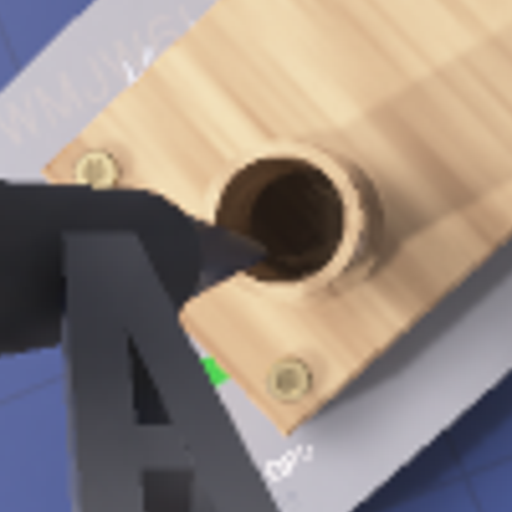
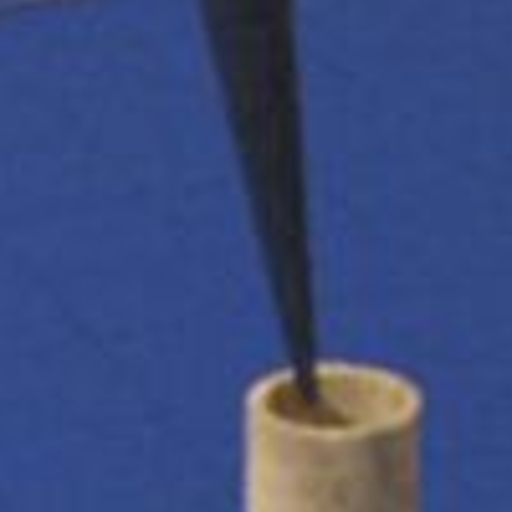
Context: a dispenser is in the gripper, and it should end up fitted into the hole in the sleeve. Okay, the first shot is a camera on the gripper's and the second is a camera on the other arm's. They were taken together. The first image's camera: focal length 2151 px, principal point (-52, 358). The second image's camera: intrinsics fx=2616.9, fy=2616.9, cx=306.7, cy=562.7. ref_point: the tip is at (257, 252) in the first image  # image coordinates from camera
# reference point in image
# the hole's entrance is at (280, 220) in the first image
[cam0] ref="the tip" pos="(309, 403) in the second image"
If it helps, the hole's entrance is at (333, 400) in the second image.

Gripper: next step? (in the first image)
Swing the dispenser's back end 8° right, pivoting on its tip. Shift the dispenser 2 mm right and 3 mm up in the image. Then push it straight in.
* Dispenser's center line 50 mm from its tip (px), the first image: (136, 259)
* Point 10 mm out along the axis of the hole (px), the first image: (274, 218)
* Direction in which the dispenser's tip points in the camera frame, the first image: [0.34, -0.06, 0.94]
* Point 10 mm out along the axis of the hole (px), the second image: (332, 304)
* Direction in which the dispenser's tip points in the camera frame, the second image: [0.14, 0.87, 0.47]
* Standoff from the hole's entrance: 1 mm
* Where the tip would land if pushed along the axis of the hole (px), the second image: (309, 414)
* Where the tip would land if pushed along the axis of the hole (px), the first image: (258, 251)
